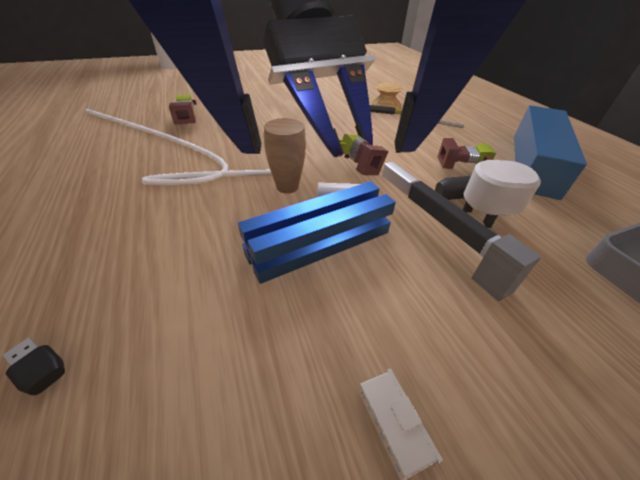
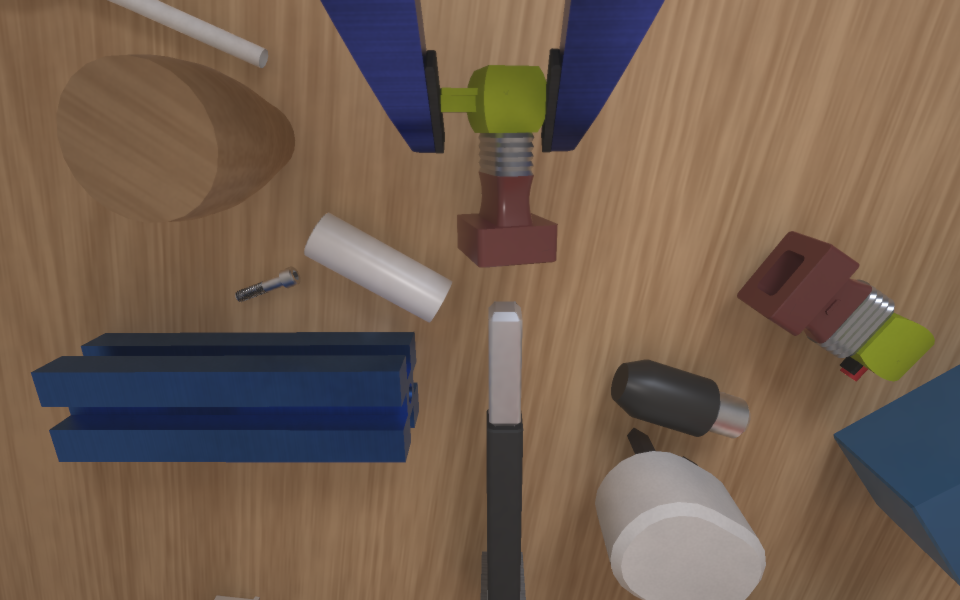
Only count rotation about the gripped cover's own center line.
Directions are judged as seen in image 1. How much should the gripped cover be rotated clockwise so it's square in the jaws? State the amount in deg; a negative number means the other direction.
-16.8
